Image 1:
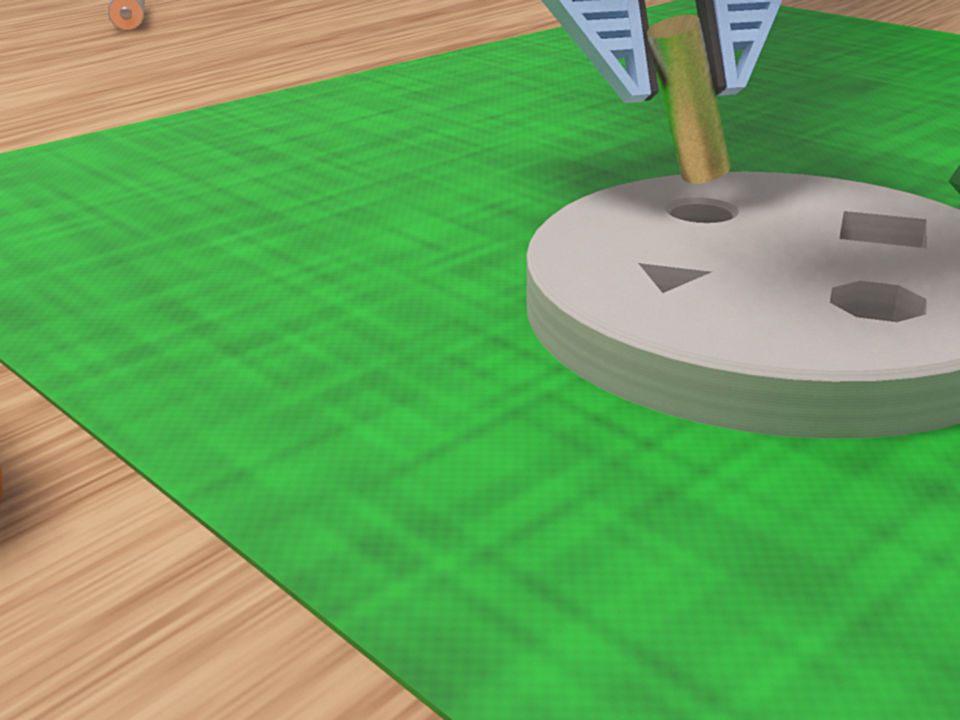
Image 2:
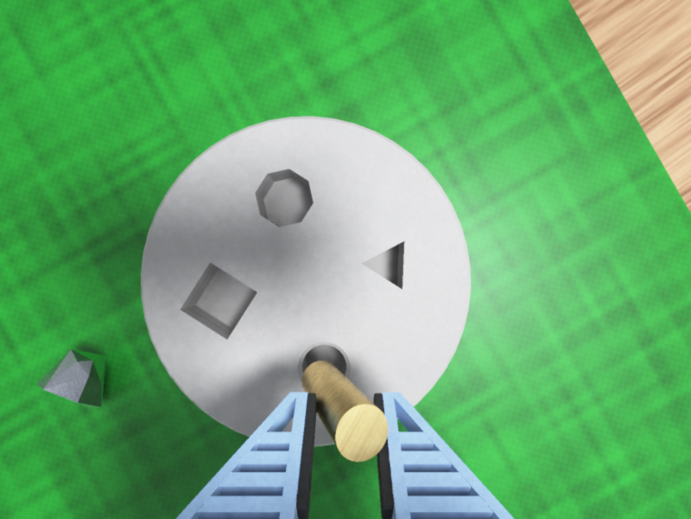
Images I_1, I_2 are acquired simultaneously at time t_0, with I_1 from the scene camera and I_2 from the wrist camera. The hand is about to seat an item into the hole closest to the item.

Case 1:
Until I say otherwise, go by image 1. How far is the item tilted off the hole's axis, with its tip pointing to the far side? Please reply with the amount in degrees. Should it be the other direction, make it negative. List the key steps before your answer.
If it were straight, the item would be seen about 72° from end-on
It's seen about 64° from end-on
Its tail end leans 72 - 64 = 8° to the near side, so its tip points to the far side
=> 8

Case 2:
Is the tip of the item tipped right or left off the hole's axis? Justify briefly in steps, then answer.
Tip at (705, 170)
30 mm back along its center line: (676, 41)
If it were straight, that would be at (717, 30)
The difference has a component of 40.1 px left
At about 4.95 px/mm, that's 40.1 / 4.95 = 8.1 mm
Its tail end leans asin(8.1 / 30) = 16° that way, so its tip points right
=> right

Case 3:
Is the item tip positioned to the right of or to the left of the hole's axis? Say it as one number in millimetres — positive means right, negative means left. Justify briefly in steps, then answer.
Tip at (705, 170), hole at (701, 210)
Gap along the axis ≈ 8.7 mm
Pushed straight in, it lands at (702, 208)
Its miss has a component of 0.9 px right
Scale that way ≈ 4.6 px/mm
Offset = 0.9 / 4.6 = 0.2 mm
=> 0.2

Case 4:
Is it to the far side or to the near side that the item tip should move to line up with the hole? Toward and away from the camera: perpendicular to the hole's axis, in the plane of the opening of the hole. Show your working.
Image 1: tip at (705, 170), hole at (701, 210)
Image 2: tip at (320, 379), hole at (324, 368)
Let g be the gap along the axis, d the offset away from image 1's camera, and s the offset to the right in image 1
s ≈ 0.2 mm
In image 1 it looks 8.5 mm out along the axis: 0.94 g + 0.35 d = 8.5
In image 2 it looks 3.3 mm out along the axis: 0.3 g + 0.93 d - 0.23 s = 3.3
Solving: g = 8.8 mm, d = 0.8 mm
=> near side
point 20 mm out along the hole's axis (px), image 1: (709, 121)
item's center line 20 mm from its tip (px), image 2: (341, 406)
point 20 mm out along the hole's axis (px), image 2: (319, 392)
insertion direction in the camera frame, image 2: [0.00, 0.01, 1.00]
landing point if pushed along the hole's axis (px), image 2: (322, 370)
